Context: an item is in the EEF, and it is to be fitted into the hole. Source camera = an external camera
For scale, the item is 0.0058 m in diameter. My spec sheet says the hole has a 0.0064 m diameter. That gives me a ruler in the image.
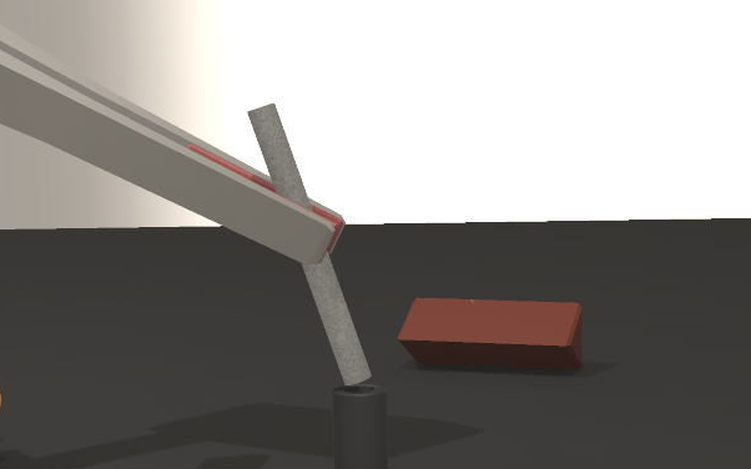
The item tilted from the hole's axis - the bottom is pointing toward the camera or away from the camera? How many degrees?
Away, 1°
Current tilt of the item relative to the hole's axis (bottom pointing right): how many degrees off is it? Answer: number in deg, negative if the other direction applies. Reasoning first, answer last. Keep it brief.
Bottom at [358, 380]
50 mm back along its center line: [276, 150]
If it were straight, that would be at [352, 137]
The difference has a component of 76.3 px left
At about 5.01 px/mm, that's 76.3 / 5.01 = 15.2 mm
Its rear end leans asin(15.2 / 50) = 18° that way, so its bottom points right
Final answer: 18
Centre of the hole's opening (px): [359, 389]
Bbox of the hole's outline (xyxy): [343, 386, 374, 392]
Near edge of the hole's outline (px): [359, 392]
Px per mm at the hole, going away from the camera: 0.9
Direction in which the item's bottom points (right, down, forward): [0.30, 0.92, 0.23]
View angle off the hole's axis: 79°
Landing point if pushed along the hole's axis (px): [358, 391]
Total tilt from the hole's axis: 18°
